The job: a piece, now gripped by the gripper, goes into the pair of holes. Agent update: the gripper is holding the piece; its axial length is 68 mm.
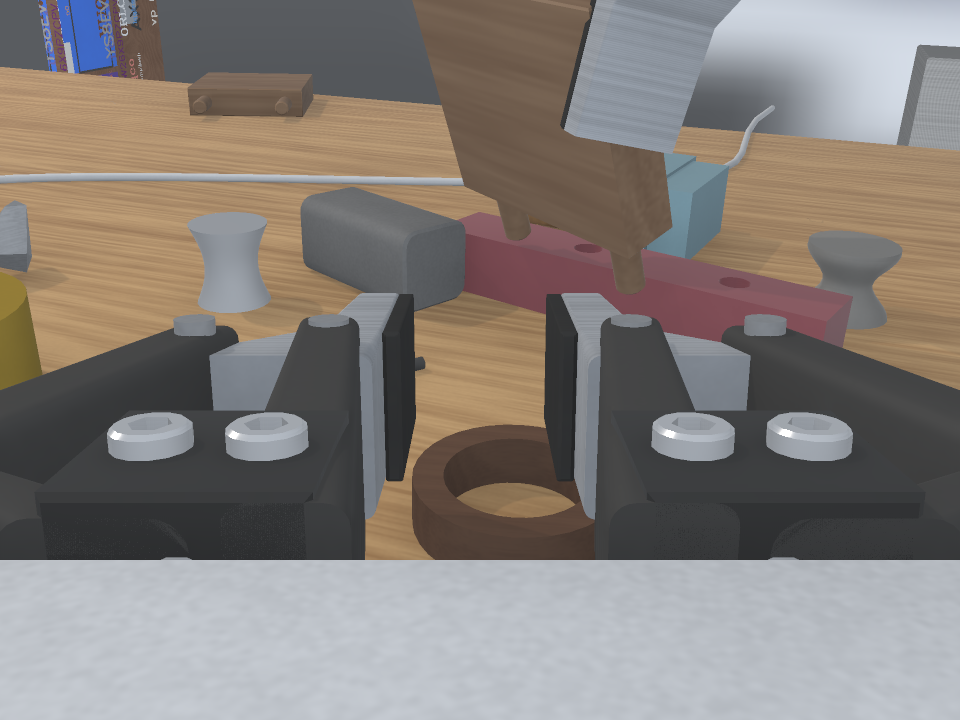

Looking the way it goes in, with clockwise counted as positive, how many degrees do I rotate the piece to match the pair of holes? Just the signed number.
-17

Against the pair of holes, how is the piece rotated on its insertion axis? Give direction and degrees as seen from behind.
Clockwise 17°

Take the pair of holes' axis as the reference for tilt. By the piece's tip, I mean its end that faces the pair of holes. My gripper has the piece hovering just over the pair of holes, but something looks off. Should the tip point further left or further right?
Further left.

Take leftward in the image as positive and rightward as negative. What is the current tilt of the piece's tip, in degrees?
-12°

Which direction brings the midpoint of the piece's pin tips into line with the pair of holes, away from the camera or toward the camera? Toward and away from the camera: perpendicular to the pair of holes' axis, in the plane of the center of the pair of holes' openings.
away

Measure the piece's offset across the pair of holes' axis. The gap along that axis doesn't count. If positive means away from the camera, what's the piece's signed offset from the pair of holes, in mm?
-7.2 mm

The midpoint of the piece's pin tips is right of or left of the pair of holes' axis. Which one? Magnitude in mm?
20.7 mm left

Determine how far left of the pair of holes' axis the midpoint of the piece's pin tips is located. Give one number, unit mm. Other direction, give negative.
20.7

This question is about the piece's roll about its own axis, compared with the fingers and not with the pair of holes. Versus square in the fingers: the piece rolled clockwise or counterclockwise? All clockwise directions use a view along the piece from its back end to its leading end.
counterclockwise

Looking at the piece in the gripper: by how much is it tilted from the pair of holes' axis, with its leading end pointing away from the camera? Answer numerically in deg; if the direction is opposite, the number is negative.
18

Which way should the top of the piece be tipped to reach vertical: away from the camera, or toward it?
away
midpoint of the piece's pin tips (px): (571, 259)
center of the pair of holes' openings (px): (658, 264)
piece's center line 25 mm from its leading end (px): (552, 168)
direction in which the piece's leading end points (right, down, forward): [0.23, 0.74, 0.63]
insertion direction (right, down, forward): [-0.02, 0.91, 0.42]
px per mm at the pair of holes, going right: 4.2
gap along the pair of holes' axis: 2.2 mm
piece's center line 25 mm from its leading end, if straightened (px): (578, 154)
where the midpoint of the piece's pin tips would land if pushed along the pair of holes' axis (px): (571, 267)
